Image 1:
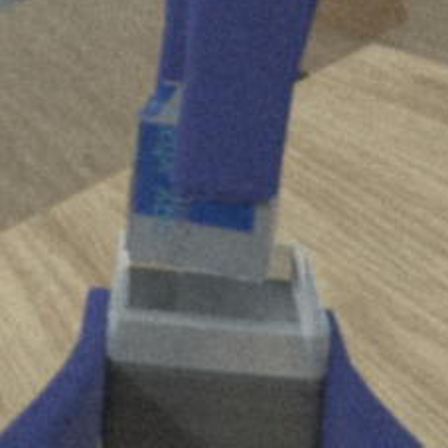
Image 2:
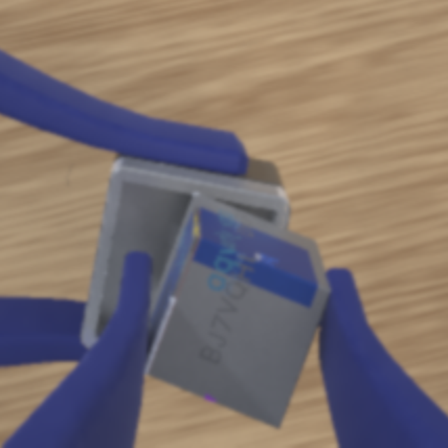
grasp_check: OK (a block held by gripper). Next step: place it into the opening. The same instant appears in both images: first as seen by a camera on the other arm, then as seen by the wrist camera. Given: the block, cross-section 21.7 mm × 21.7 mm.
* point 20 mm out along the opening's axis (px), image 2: x=186, y=322
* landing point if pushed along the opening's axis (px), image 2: x=231, y=272
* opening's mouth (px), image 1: x=215, y=274
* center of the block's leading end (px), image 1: x=204, y=241
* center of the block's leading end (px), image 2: x=231, y=276
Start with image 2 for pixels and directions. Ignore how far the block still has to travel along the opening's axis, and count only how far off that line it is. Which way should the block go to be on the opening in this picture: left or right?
left
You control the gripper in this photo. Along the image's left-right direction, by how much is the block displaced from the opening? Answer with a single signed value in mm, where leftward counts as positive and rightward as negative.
-7.7 mm
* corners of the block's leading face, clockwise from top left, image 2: x=194, y=191, x=315, y=240, x=269, y=362, x=147, y=313
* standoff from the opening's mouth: 1.7 mm
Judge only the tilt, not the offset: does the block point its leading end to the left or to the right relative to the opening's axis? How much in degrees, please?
0°
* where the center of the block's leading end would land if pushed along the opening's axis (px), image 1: x=203, y=252
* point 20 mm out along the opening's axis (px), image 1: x=225, y=147
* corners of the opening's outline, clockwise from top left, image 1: x=133, y=230, x=292, y=245, x=313, y=325, x=125, y=308
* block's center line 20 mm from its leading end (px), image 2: x=236, y=326
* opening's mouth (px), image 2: x=185, y=274
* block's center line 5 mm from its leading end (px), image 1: x=206, y=211
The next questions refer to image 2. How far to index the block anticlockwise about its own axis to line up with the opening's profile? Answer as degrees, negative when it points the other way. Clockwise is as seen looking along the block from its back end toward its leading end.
11
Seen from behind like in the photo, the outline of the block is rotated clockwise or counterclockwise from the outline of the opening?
clockwise
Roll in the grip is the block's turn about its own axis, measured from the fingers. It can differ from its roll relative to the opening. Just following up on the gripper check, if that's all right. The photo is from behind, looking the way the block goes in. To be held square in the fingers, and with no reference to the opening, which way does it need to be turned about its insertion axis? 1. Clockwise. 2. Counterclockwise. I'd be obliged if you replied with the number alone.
2
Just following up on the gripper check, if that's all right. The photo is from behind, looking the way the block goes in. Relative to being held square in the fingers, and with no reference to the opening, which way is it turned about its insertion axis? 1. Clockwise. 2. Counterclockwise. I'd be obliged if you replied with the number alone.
1
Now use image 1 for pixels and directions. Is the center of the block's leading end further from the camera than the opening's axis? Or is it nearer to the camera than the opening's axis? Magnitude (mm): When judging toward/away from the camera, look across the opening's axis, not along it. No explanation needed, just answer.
further, 7.4 mm
